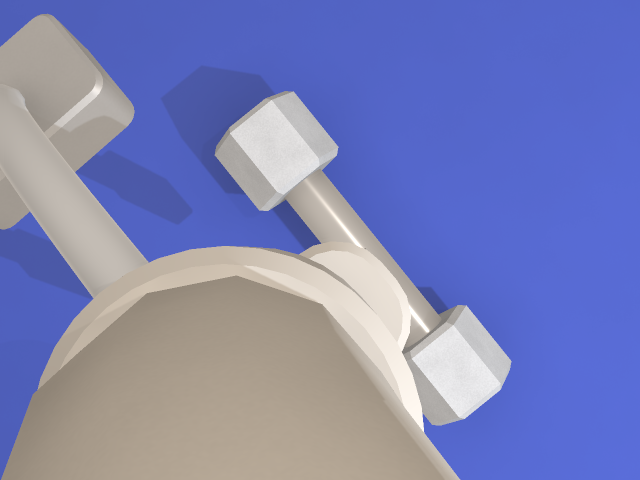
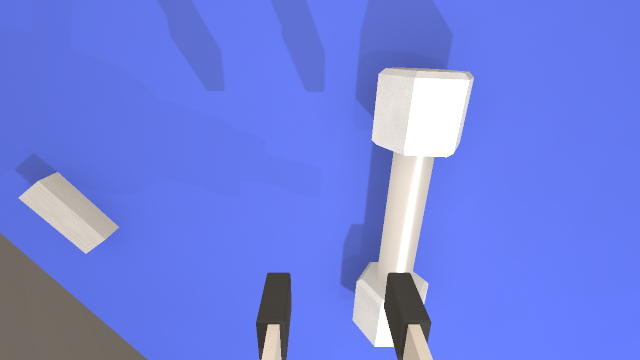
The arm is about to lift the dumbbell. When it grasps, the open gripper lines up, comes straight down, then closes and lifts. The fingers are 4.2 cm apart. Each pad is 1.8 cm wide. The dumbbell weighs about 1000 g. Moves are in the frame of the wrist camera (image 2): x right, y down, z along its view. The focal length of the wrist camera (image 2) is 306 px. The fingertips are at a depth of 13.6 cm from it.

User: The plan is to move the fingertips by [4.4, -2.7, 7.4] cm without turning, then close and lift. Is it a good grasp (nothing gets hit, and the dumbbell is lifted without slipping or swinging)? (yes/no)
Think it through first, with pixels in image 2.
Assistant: Open fingertips: [366, 212] and [427, 213]
Their height above the table: 1.4 cm
Way in: clear.
The fingers overlap it by 2.1 cm from their tips.
Width at the pads: 2.4 cm
Once gripped, the pads press on it head-on.
Weight: about 1000 g
Center of mass: [403, 219], 0.0 cm horizontally from the middle of where it's gripped
The pads can hold that.
Answer: yes

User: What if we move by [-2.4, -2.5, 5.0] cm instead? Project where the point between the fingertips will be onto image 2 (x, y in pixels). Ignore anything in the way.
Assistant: [294, 219]

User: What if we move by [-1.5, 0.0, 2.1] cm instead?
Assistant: [306, 275]

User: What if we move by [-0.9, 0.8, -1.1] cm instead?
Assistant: [318, 318]

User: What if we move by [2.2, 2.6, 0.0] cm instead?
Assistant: [387, 349]
